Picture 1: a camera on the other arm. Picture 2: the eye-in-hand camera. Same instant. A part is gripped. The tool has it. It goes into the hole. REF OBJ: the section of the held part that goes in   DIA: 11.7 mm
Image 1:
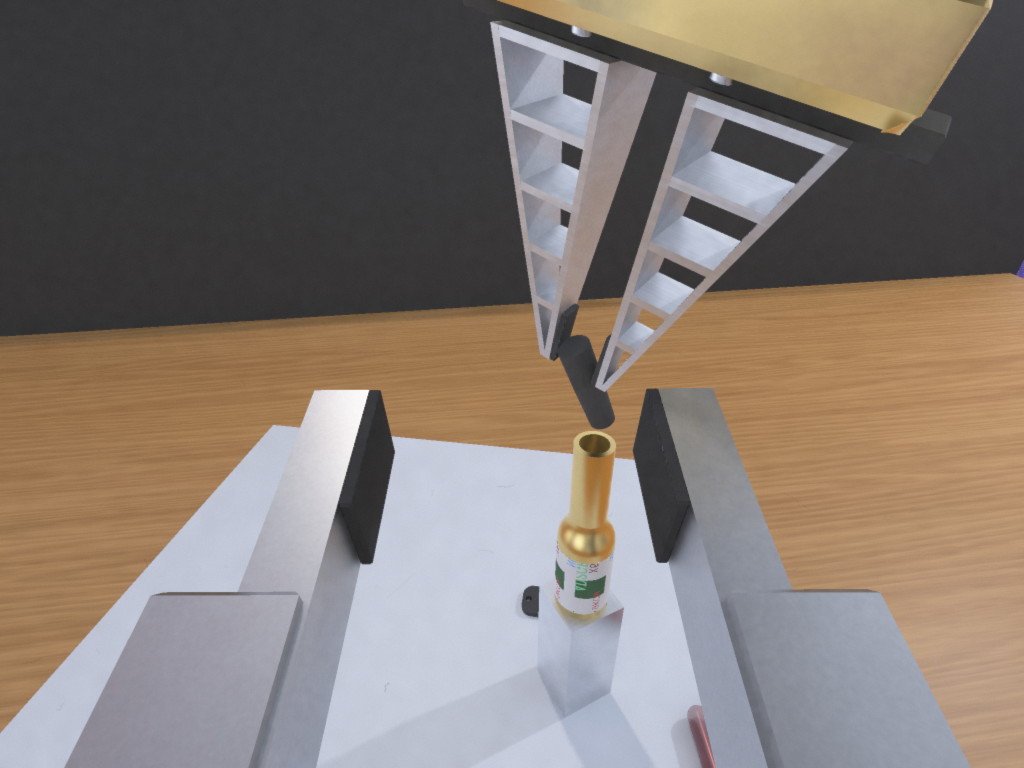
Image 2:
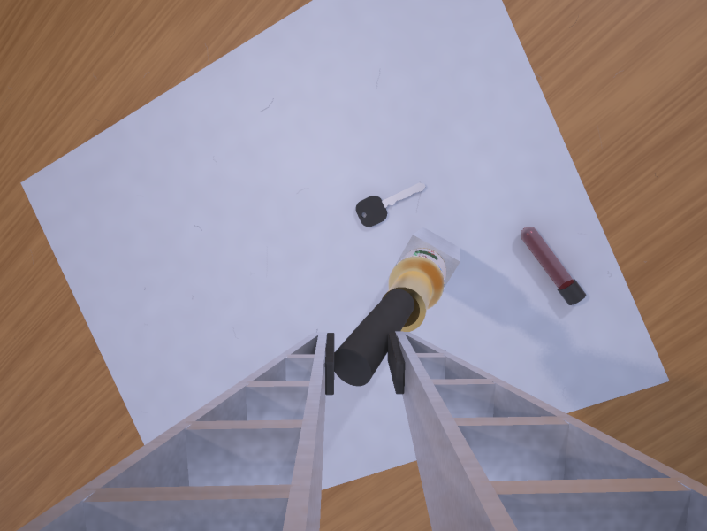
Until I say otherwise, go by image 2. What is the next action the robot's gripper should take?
Tilt the part's tail end 14 deg to the right and 17 deg toward the top of the picture, pivoting on its tip. Move the part 4.8 mm toward the bottom of the picture. Then guide it straight in.
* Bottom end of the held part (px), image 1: (602, 419)
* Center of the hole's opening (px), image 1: (594, 443)
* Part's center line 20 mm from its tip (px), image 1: (588, 383)
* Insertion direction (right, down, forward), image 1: [0.01, 0.84, 0.54]
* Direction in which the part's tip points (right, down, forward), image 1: [0.37, 0.72, 0.59]
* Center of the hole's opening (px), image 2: (402, 309)
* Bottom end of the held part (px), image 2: (400, 302)
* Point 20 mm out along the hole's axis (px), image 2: (395, 324)
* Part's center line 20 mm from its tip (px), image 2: (377, 332)
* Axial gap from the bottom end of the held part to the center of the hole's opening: 9.0 mm
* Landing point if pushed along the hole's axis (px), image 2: (403, 297)
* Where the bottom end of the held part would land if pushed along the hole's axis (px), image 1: (600, 437)
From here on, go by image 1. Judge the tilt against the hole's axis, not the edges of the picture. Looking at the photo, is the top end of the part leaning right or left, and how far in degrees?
Left, 19°
